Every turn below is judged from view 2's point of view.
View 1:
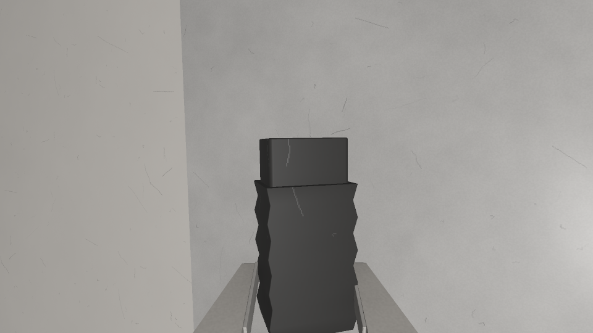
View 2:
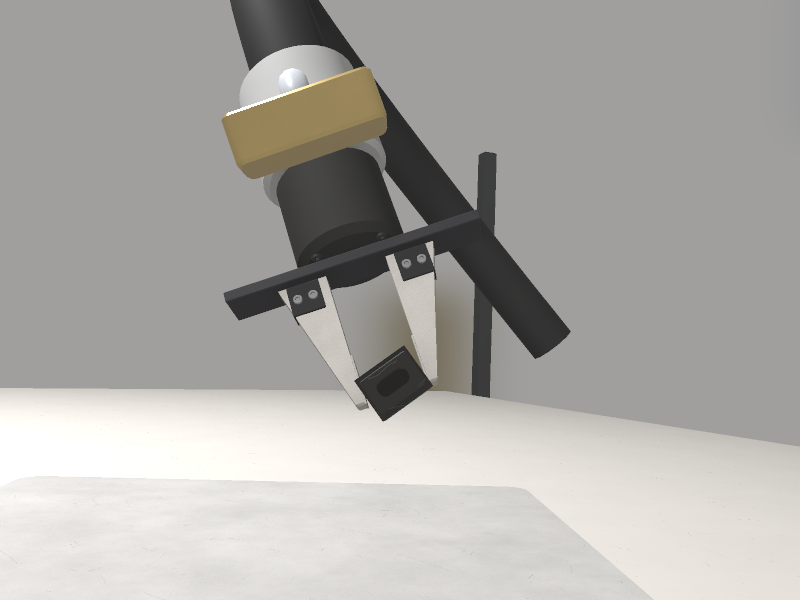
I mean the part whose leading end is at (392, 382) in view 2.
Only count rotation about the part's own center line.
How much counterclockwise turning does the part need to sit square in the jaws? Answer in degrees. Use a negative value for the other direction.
-17
